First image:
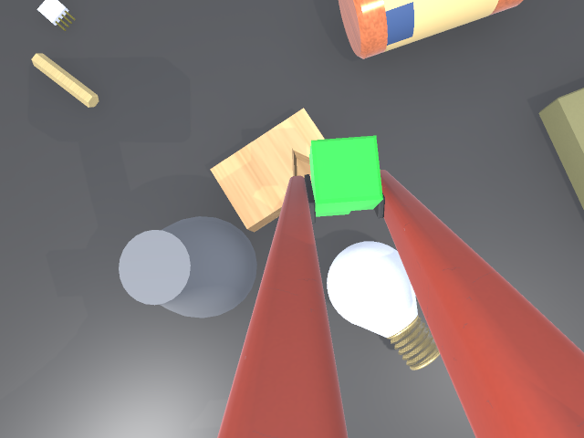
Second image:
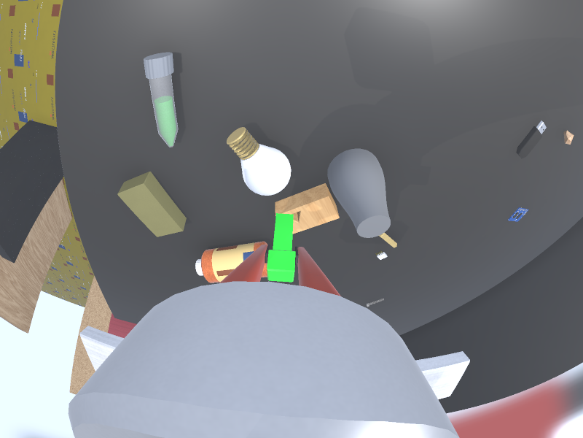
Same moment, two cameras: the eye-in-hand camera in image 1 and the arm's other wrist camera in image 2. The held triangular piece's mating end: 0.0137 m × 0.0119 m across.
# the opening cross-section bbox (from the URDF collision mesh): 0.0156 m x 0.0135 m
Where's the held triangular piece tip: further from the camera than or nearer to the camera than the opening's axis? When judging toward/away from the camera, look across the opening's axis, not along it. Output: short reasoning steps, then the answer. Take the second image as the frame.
The second image: tip at (284, 216), opening at (294, 217)
The first image: tip at (330, 205), opening at (303, 165)
Let g be the gap along the axis, d the offset away from the second image's camera, and s the offset to the right in the second image
s ≈ -8.3 mm
In the second image it looks -1.0 mm out along the axis: 0.76 g + 0.65 d + 0.02 s = -1.0
In the first image it looks -18.6 mm out along the axis: 0.25 g + 0.96 d + 0.13 s = -18.6
Solving: g = 18.7 mm, d = -23.1 mm
Final answer: nearer
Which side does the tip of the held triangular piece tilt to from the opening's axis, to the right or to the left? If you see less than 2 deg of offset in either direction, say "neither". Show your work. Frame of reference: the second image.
Tip at (284, 216)
50 mm back along its center line: (280, 273)
If it were straight, that would be at (288, 272)
The difference has a component of 7.9 px to the left
At about 1.45 px/mm, that's 7.9 / 1.45 = 5.4 mm
Its tail end leans asin(5.4 / 50) = 6° that way, so its tip points to the right
Final answer: right
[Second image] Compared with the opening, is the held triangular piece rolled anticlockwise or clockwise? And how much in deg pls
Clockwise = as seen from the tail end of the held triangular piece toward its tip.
28 deg clockwise
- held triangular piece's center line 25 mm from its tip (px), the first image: (337, 191)
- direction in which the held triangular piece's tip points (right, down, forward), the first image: [0.01, 0.15, 0.99]
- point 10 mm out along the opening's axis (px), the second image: (295, 225)
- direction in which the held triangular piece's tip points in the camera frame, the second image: [0.04, -0.79, 0.61]
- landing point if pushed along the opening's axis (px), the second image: (283, 200)
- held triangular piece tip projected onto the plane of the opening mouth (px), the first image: (331, 211)
